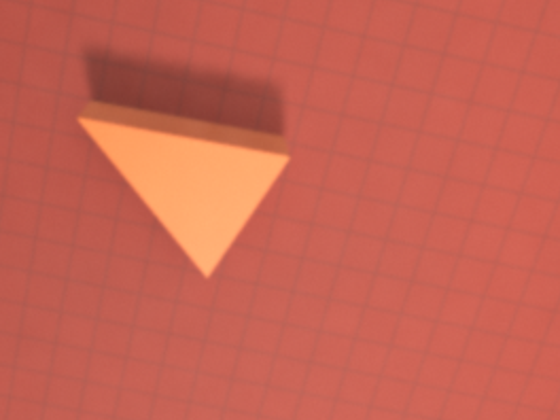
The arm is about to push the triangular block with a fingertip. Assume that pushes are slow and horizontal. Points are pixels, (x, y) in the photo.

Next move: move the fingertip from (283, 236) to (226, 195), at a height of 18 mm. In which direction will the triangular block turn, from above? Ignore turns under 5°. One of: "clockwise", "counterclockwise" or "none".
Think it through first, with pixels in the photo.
In the photo, it goes mostly left.
The center of mass is at (193, 174).
The push's line passes through the center of mass.
Pushing left, through the center of mass, slides it with almost no turn.
Answer: none
